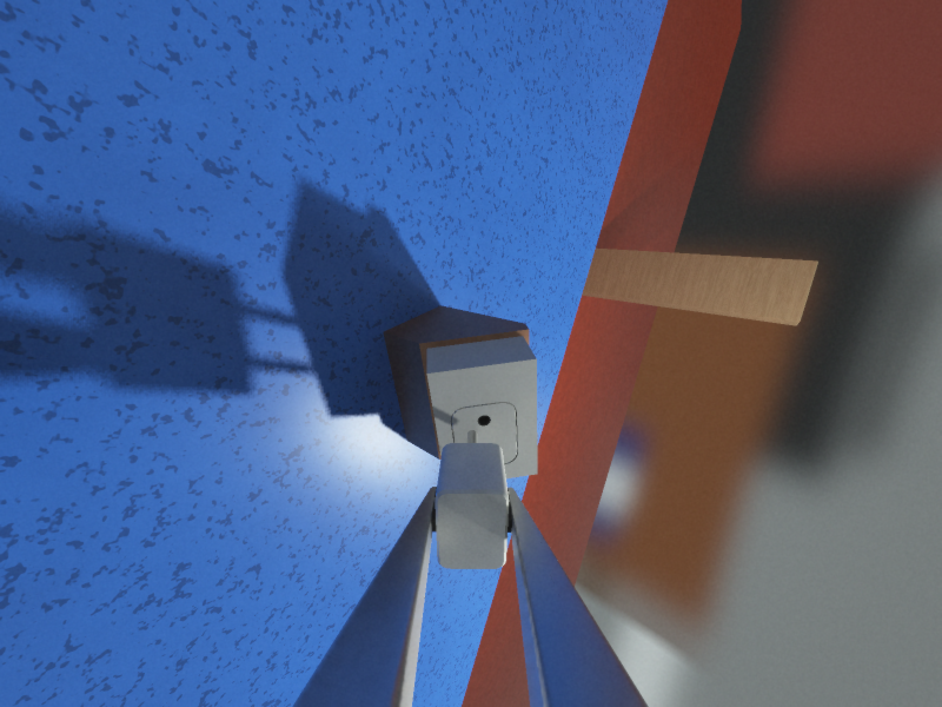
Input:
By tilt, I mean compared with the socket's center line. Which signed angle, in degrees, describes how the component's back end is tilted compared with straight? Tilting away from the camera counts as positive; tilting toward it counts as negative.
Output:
-9°
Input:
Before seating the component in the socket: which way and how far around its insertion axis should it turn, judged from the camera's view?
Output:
counterclockwise 6°
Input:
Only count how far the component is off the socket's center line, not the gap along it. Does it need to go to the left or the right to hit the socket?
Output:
right
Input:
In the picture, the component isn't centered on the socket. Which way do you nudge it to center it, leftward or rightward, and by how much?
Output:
Rightward, 7.3 mm
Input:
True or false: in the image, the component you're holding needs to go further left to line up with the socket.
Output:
False
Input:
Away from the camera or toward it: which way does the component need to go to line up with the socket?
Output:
toward
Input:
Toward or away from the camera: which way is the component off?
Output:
Away from the camera
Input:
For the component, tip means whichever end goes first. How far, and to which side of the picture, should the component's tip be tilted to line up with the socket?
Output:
5° to the left
